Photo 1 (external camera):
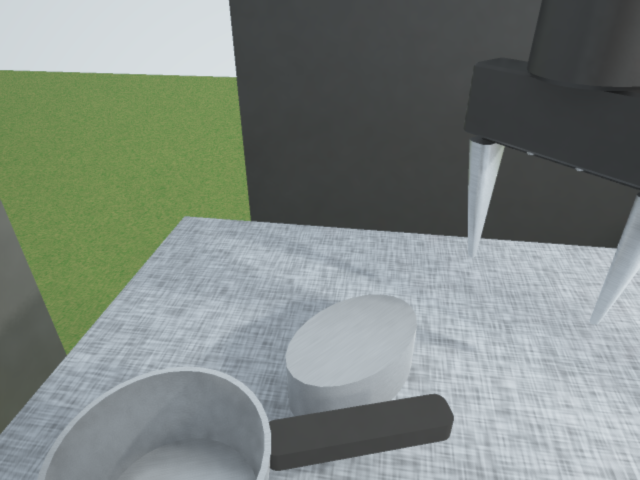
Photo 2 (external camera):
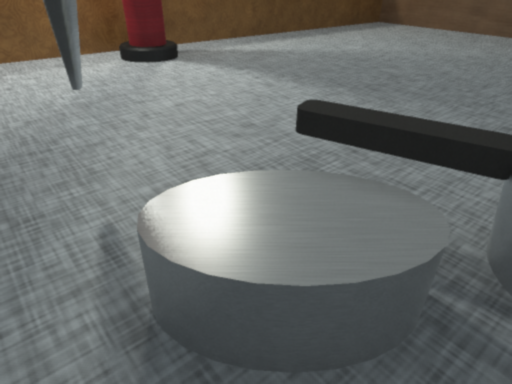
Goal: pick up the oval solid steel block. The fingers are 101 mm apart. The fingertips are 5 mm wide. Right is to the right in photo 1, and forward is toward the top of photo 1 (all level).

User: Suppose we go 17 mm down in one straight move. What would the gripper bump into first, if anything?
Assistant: Nothing
